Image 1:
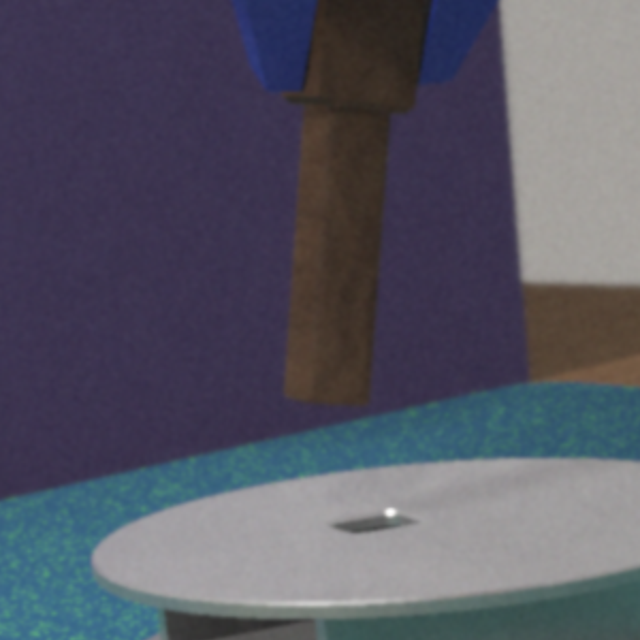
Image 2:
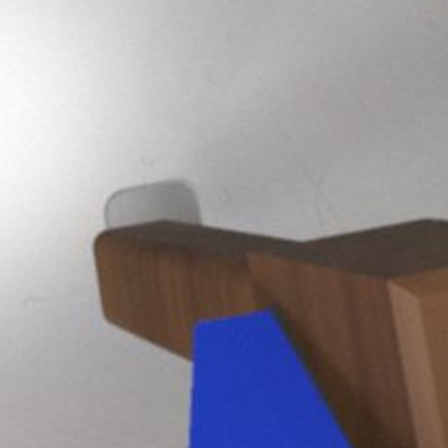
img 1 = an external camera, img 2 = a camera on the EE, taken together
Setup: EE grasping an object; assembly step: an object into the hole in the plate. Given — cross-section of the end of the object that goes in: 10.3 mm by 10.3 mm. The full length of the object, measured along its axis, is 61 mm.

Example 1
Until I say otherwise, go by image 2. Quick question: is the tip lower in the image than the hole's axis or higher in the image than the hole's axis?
lower
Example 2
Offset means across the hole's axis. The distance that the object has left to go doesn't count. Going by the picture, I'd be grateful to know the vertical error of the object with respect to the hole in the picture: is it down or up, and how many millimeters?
Down, 1.9 mm
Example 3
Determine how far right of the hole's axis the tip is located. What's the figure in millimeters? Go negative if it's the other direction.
-6.0
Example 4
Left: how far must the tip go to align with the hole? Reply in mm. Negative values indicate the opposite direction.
-6.0
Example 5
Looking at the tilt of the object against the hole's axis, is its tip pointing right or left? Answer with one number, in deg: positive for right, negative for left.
-10.2
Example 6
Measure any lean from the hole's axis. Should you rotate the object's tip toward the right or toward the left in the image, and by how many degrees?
Toward the right, 10.2°
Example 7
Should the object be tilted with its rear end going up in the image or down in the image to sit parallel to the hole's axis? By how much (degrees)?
2.0° down
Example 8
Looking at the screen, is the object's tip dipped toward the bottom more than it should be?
Yes
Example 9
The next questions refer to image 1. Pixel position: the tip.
(326, 402)
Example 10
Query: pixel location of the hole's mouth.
(375, 521)
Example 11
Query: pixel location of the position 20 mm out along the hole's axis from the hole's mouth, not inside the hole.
(362, 388)
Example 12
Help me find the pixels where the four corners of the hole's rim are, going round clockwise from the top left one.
(322, 522), (393, 509), (428, 520), (355, 533)
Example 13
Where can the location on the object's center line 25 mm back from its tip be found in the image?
(338, 228)
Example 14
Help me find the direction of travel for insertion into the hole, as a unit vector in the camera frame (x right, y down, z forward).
[0.05, 0.97, 0.23]
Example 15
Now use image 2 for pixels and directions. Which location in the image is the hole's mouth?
(158, 234)
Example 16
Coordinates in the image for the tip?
(140, 271)
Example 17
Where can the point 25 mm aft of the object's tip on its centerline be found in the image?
(242, 302)
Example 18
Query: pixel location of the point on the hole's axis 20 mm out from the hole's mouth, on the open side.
(196, 254)
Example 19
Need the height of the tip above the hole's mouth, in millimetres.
18.9
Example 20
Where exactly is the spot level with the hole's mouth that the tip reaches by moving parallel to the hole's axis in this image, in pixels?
(112, 249)
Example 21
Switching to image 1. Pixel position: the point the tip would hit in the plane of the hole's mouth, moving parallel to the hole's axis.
(338, 528)
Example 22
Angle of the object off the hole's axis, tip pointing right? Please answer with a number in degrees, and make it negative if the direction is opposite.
-9.4
